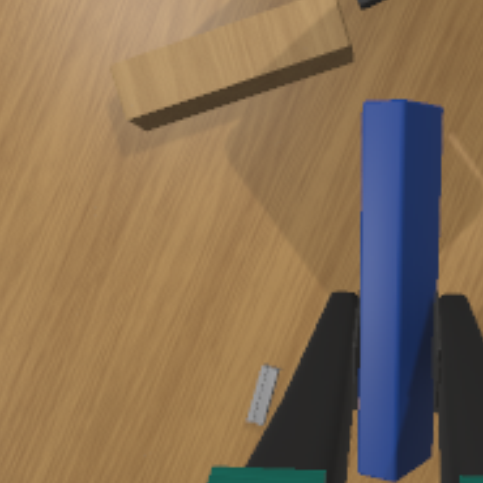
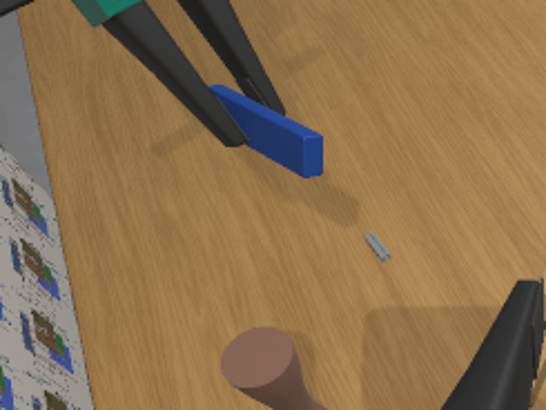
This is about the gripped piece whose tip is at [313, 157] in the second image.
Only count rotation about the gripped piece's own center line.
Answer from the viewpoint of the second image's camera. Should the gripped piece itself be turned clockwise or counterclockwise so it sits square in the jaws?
Counterclockwise
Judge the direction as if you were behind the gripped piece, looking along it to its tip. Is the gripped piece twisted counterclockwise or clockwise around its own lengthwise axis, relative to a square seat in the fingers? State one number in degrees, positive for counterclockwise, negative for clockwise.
27
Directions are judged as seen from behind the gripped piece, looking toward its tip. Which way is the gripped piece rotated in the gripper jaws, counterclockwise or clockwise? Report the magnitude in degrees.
Counterclockwise, 27°
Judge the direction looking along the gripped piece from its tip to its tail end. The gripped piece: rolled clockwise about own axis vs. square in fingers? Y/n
Yes
